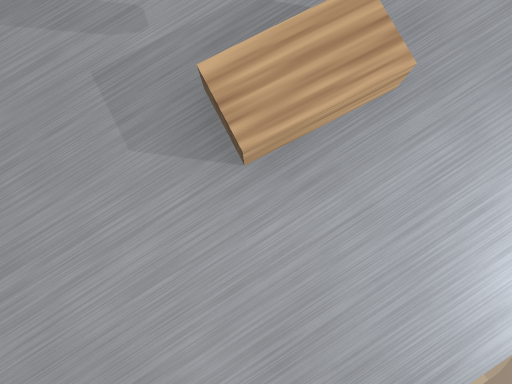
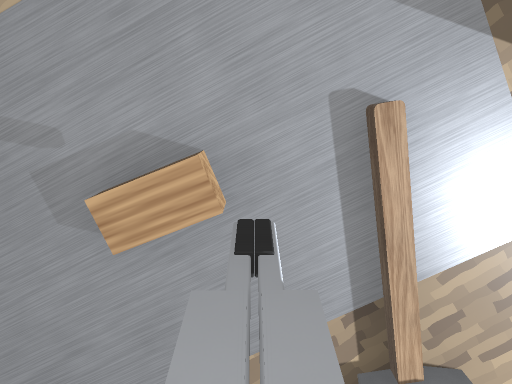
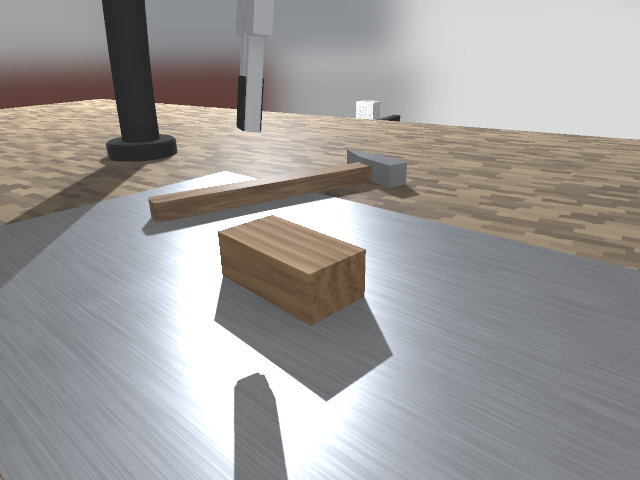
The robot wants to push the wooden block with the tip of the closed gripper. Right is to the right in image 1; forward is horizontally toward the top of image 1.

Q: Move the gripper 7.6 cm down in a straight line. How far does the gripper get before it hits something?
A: All the way
